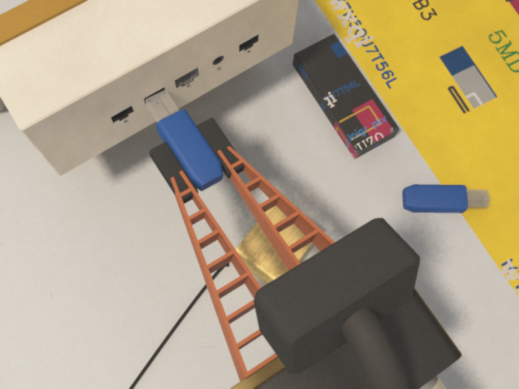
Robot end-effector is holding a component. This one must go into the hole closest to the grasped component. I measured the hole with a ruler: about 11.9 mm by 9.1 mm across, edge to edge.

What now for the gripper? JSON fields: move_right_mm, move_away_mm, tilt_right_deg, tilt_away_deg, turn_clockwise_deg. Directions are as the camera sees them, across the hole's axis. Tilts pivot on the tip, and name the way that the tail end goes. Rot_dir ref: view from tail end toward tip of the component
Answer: {"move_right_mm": 0.1, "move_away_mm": 0.0, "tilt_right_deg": 0, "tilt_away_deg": 0, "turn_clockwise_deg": -8}
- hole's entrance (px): [154, 95]
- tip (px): [155, 97]
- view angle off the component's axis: 65°
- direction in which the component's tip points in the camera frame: [-0.54, -0.81, 0.23]
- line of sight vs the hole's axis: 65°
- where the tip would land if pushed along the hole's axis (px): [154, 96]
